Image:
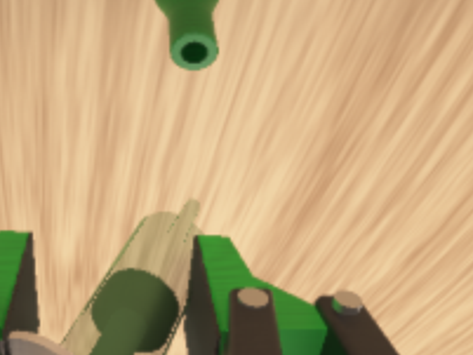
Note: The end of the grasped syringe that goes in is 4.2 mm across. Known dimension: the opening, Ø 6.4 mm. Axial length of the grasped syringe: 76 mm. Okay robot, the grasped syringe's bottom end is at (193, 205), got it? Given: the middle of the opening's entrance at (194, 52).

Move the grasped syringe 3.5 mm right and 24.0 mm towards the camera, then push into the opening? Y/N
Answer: No. Swing the grasped syringe's tail end 17.6° right and 22.1° away from the camera, pivoting on its tip. Then make that move, and slide it straight in.

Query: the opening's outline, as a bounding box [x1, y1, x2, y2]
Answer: [180, 41, 208, 63]

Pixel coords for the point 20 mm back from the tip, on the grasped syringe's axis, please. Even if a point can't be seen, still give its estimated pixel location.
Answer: (166, 254)

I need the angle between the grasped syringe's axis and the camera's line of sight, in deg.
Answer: 34.4

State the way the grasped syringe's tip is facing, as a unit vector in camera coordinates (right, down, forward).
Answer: [0.31, -0.62, 0.72]

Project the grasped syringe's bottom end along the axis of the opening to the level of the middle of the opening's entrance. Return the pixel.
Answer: (187, 128)

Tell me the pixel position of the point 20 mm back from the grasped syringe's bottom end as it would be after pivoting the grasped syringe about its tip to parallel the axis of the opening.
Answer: (199, 279)

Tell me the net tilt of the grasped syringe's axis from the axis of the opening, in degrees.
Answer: 27.9
